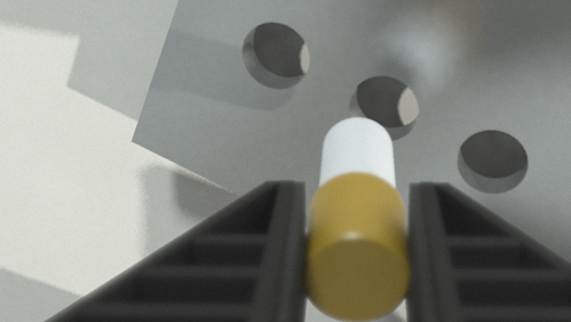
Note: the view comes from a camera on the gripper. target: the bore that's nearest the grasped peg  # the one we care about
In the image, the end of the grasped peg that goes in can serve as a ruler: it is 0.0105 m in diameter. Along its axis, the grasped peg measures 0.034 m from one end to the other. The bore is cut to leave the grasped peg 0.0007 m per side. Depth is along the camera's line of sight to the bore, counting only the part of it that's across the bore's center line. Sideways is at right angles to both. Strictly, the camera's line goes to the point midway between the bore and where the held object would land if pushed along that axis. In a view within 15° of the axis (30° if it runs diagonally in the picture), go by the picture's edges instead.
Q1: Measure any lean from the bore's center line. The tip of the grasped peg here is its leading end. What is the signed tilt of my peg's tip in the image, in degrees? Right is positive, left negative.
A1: -11.2°

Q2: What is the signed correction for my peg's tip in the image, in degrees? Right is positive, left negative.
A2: 11.2°

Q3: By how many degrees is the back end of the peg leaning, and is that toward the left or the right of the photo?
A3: 11.2°, toward the right.

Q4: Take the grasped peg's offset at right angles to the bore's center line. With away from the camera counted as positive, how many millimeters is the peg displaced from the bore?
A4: 0.6 mm

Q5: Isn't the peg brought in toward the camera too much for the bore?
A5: No

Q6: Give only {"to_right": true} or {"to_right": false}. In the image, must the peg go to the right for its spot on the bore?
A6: {"to_right": true}

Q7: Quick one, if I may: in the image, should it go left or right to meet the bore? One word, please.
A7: right

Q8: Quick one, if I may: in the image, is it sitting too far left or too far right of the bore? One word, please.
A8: left
